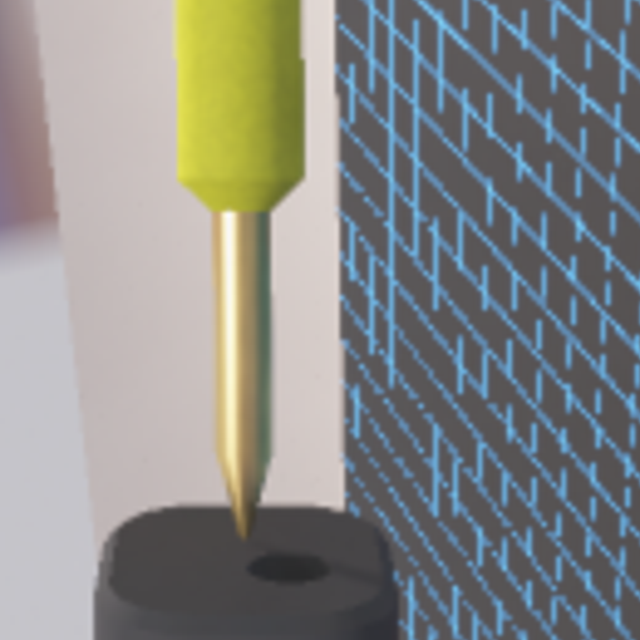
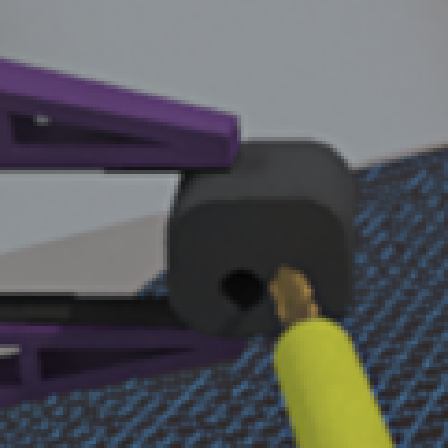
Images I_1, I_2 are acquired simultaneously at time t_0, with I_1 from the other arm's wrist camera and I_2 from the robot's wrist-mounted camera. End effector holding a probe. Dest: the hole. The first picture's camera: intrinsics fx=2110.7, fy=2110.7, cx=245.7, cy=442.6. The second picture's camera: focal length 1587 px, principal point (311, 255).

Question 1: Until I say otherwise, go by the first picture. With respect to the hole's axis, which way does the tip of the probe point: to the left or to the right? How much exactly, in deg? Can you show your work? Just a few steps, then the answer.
Tip at (245, 538)
30 mm back along its center line: (240, 71)
If it were straight, that would be at (245, 75)
The difference has a component of 6.0 px to the left
At about 16.1 px/mm, that's 6.0 / 16.1 = 0.4 mm
Its tail end leans asin(0.4 / 30) = 1° that way, so its tip points to the right
Answer: right, 1°

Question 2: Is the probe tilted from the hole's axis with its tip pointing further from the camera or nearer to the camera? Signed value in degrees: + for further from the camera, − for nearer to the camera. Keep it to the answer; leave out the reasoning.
-10

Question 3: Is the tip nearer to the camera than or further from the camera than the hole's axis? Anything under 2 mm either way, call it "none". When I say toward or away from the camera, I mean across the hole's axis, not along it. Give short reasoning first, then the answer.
The first picture: tip at (245, 538), hole at (289, 567)
The second picture: tip at (282, 267), hole at (242, 289)
Let g be the gap along the axis, d the offset away from the first picture's camera, and s the offset to the right in the first picture
s ≈ -2.9 mm
In the first picture it looks 1.9 mm out along the axis: 0.93 g + 0.36 d = 1.9
In the second picture it looks 4.1 mm across the axis (right is positive): 0.98 d + 0.18 s = 4.1
Solving: g = 0.2 mm, d = 4.7 mm
Answer: further
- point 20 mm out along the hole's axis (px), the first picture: (292, 256)
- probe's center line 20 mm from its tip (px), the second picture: (308, 343)
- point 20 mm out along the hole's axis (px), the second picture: (229, 371)
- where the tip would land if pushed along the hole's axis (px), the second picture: (282, 266)
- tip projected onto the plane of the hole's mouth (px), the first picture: (245, 541)

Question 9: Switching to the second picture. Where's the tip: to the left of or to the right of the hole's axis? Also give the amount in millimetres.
right, 4.2 mm

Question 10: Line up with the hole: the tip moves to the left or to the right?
left
